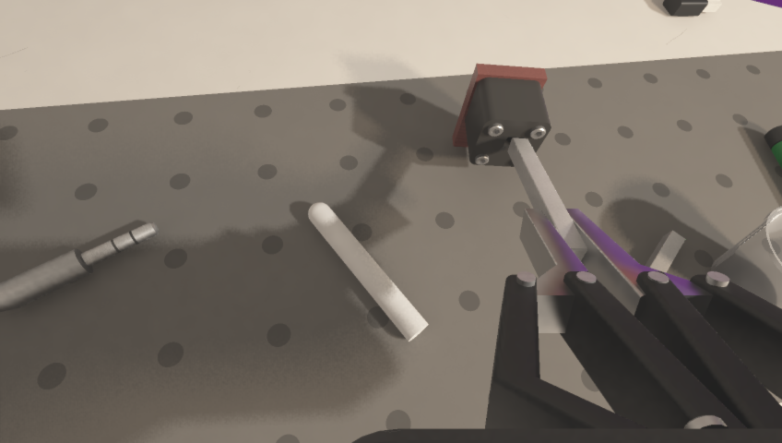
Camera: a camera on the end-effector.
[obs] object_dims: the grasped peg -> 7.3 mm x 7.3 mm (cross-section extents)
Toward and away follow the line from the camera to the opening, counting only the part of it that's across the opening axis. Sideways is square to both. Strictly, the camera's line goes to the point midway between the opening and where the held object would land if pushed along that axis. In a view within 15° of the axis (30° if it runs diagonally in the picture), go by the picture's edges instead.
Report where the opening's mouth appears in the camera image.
[513, 143]
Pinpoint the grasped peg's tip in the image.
[517, 144]
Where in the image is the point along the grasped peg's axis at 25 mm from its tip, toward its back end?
[533, 178]
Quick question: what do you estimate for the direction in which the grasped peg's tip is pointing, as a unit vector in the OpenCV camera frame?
[-0.03, -0.67, 0.74]
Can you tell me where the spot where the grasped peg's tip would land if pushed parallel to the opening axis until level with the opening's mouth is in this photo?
[516, 138]
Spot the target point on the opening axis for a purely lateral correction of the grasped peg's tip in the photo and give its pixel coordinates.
[514, 149]
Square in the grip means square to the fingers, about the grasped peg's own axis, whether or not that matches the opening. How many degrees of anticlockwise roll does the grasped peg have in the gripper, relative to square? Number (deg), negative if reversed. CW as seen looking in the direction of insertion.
-5
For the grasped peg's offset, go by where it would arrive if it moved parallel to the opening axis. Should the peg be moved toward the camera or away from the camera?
away from the camera
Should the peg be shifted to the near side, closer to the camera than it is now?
No
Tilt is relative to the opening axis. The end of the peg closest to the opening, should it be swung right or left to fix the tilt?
It should be swung right.
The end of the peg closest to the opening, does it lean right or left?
It leans left.
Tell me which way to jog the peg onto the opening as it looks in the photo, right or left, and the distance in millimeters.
Left, 2 millimeters
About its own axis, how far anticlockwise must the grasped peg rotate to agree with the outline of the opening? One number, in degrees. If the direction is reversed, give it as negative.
0
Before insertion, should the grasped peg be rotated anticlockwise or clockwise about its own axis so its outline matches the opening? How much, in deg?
0°
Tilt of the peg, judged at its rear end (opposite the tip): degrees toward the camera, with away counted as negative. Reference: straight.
17°
